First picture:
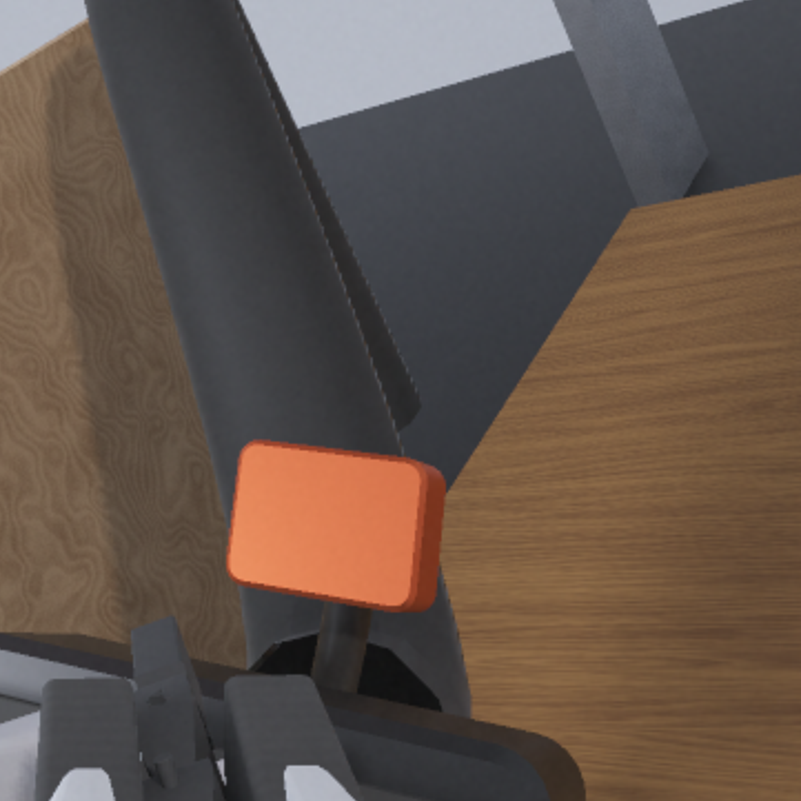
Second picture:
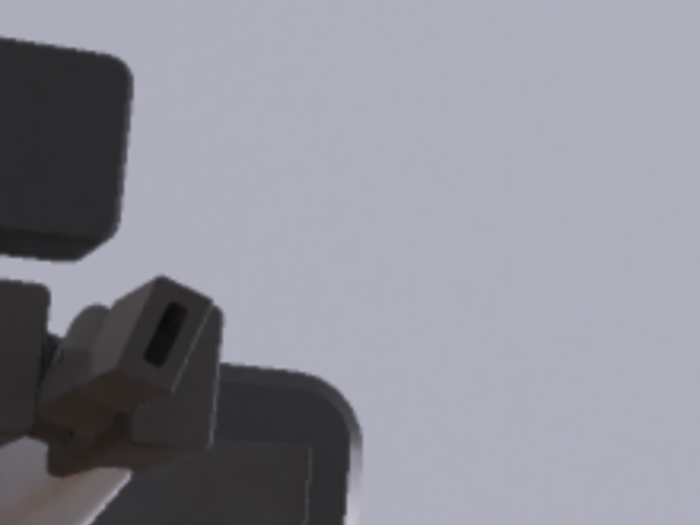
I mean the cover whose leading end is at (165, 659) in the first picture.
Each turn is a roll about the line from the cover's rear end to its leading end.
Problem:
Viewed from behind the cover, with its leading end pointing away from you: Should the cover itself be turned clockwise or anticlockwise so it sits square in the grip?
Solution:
Clockwise
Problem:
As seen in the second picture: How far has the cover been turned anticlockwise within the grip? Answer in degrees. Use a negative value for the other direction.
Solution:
-19
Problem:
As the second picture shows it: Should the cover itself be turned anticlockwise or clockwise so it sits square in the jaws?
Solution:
Anticlockwise
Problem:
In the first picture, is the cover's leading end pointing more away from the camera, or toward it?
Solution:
Away
